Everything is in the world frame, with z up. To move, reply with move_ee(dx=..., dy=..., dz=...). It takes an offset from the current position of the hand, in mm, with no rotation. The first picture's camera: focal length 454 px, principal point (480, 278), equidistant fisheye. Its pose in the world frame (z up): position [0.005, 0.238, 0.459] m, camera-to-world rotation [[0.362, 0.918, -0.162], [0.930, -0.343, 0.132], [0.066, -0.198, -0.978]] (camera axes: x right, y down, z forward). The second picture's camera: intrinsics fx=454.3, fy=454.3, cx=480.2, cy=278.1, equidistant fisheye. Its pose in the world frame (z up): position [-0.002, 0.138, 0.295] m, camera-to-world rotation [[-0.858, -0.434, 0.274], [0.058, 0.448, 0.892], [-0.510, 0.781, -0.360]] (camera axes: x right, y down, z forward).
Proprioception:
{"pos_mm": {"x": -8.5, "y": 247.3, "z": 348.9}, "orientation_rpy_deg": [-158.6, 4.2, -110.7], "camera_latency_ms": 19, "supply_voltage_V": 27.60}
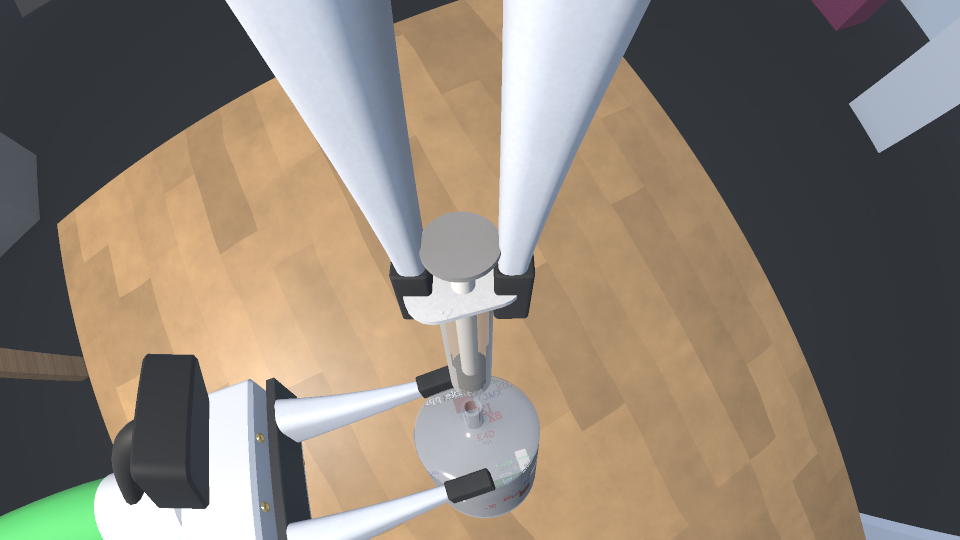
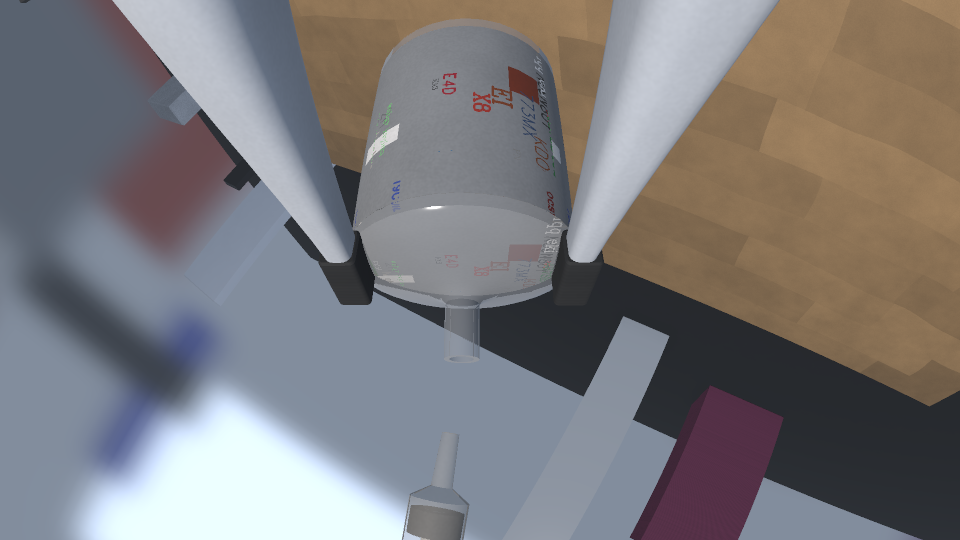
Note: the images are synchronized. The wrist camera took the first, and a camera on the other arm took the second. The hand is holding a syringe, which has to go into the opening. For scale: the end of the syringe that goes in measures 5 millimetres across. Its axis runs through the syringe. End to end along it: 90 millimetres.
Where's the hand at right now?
{"x": -8.5, "y": 247.3, "z": 348.9}
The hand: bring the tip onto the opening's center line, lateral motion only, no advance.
move_ee(dx=-2.1, dy=-1.2, dz=-1.2)
